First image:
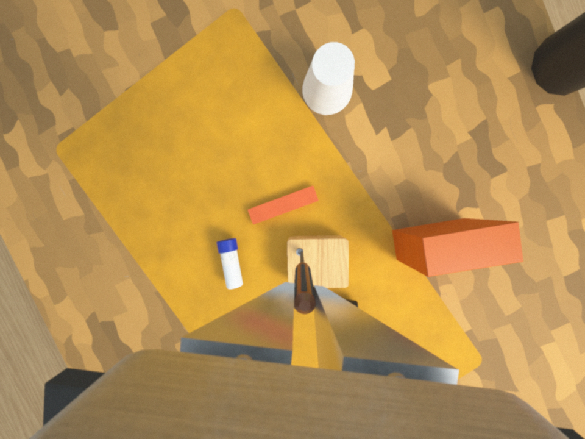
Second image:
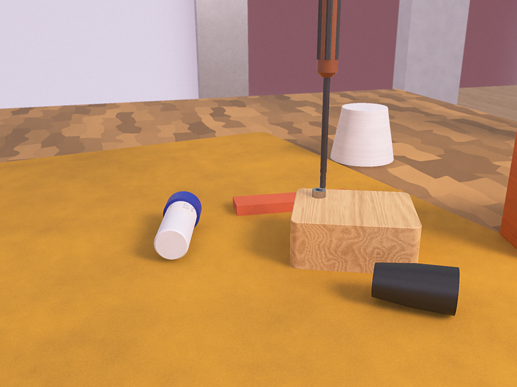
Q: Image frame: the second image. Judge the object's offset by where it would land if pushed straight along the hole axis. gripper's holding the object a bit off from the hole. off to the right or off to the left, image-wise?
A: to the right
